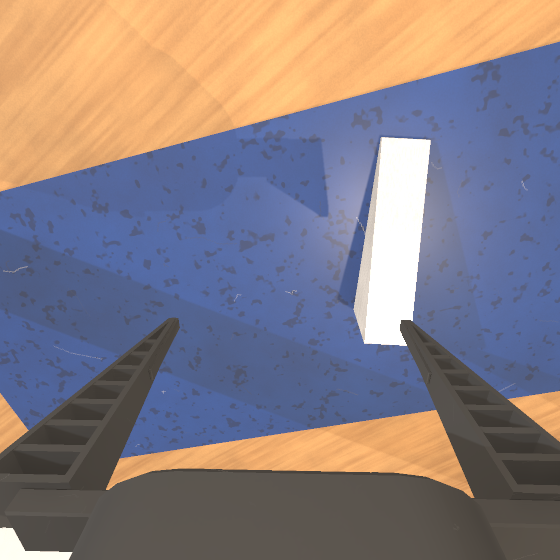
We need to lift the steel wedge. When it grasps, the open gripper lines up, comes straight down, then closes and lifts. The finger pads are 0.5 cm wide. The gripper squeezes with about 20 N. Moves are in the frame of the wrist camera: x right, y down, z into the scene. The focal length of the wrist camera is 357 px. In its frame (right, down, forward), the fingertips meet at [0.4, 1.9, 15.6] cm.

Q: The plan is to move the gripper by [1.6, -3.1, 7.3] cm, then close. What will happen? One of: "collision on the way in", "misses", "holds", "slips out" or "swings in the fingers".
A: collision on the way in
